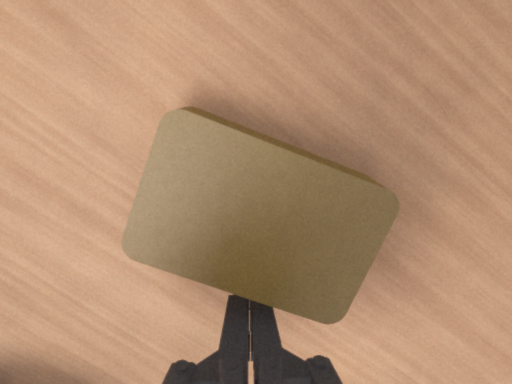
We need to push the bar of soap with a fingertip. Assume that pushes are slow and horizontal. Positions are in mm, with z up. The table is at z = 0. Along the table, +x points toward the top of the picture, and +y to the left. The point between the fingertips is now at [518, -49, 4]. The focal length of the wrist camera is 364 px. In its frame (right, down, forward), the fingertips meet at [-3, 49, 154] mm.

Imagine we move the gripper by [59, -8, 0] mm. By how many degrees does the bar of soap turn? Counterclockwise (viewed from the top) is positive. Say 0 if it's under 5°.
27

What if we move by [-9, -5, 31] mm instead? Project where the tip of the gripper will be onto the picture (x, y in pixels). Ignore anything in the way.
[263, 380]
